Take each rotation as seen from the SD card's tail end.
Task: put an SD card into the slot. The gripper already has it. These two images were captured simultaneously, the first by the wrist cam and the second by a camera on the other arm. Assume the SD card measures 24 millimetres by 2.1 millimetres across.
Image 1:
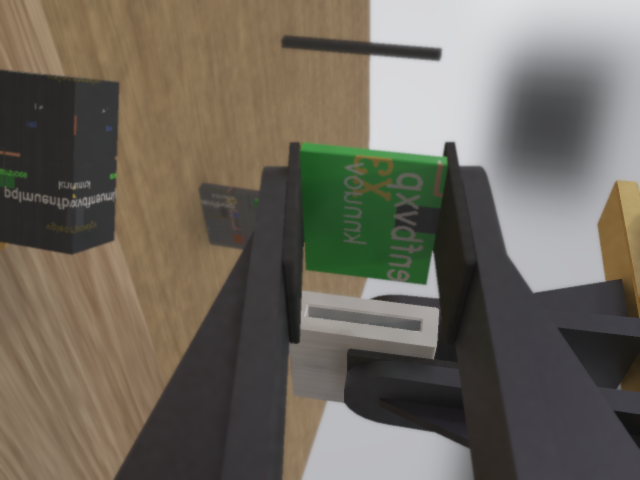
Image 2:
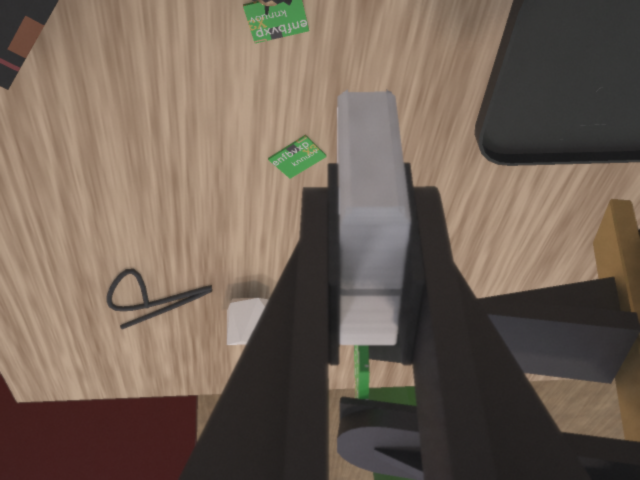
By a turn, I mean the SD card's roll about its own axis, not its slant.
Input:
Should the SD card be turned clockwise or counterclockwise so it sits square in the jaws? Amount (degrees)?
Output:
Counterclockwise, 9°
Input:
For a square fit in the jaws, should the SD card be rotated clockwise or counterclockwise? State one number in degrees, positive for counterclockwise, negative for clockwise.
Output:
9
